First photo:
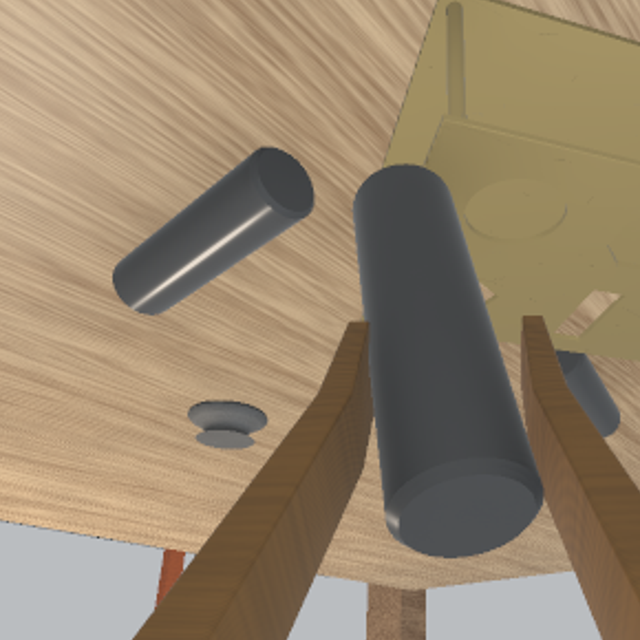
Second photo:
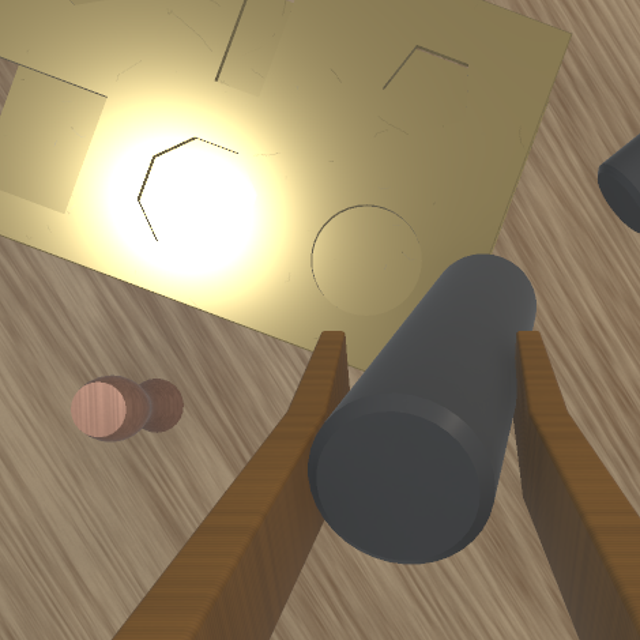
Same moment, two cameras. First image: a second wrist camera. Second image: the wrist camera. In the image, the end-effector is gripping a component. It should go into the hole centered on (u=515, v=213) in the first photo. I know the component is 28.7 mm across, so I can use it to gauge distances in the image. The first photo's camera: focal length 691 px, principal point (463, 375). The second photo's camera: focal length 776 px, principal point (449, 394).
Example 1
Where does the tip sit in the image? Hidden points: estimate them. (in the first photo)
(402, 207)

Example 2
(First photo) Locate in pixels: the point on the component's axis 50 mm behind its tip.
(425, 316)

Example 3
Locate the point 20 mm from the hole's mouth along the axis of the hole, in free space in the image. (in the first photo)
(519, 268)

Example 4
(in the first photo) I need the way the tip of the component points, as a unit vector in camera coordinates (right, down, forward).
[-0.17, -0.68, 0.71]

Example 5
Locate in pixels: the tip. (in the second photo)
(484, 304)

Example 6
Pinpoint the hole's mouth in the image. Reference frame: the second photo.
(366, 260)

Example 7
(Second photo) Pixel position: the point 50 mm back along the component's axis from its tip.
(456, 363)

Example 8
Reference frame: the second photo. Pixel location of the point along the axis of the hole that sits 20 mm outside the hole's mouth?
(358, 247)

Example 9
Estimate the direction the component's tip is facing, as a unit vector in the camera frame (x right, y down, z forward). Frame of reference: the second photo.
[0.16, -0.36, 0.92]

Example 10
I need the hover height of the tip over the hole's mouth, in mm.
6.7 mm

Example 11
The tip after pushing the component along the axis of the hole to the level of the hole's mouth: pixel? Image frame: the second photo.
(483, 306)

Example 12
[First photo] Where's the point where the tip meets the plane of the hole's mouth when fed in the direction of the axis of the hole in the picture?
(403, 188)

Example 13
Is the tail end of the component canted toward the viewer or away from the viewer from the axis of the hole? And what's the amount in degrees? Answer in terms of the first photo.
Toward, 21°

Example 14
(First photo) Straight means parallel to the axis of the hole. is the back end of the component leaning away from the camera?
no

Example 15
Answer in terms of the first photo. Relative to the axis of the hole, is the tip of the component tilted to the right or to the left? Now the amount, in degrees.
Left, 9°

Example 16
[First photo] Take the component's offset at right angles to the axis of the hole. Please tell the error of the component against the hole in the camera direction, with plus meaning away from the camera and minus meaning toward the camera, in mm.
-12.5 mm

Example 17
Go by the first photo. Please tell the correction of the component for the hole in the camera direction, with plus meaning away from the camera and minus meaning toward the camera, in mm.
+12.5 mm

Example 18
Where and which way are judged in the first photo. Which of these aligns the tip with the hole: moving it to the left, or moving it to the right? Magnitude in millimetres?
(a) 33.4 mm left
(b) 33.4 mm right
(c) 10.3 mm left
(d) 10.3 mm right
b

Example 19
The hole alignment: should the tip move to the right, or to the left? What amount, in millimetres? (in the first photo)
Right, 33.4 mm

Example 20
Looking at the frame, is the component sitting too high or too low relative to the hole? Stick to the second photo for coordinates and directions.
Too low

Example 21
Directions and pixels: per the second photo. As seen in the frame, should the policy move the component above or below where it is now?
Above
